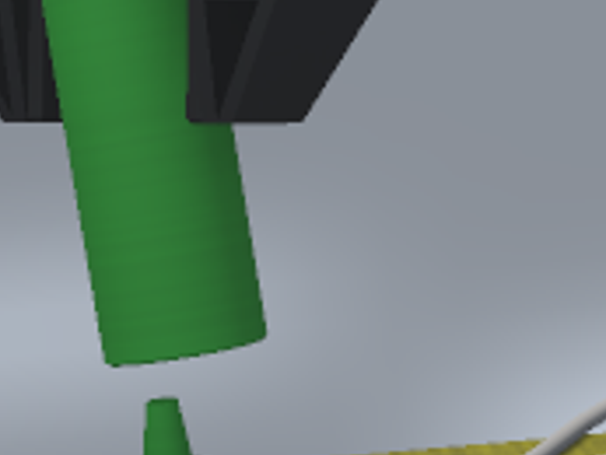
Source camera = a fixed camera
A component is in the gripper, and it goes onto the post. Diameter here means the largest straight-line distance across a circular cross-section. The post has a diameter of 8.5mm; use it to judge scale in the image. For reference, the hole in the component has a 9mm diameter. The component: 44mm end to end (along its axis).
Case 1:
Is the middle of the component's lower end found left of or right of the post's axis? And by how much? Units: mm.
2 mm right
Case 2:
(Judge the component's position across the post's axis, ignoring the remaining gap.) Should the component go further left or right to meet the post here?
left
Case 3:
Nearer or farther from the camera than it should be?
nearer
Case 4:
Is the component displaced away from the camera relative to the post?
No
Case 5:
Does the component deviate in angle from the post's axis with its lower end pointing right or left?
right
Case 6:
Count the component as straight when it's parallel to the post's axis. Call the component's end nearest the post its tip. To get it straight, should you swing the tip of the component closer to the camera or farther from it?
farther
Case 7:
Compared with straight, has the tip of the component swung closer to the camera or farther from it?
closer
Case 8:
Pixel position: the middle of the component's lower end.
[186, 351]
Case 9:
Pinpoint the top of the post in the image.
[162, 400]
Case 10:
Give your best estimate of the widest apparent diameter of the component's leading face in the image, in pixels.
165
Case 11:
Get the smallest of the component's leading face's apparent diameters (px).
13
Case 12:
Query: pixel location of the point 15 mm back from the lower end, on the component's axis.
[154, 163]
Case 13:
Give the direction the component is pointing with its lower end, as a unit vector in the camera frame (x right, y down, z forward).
[0.18, 0.98, 0.10]
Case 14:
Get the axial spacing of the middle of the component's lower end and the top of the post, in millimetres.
4
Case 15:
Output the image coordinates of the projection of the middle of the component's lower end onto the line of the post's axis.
[157, 347]
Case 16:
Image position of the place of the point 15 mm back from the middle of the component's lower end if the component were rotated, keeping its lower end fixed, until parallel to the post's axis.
[168, 161]
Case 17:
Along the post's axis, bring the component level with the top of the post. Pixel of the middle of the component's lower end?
[191, 405]
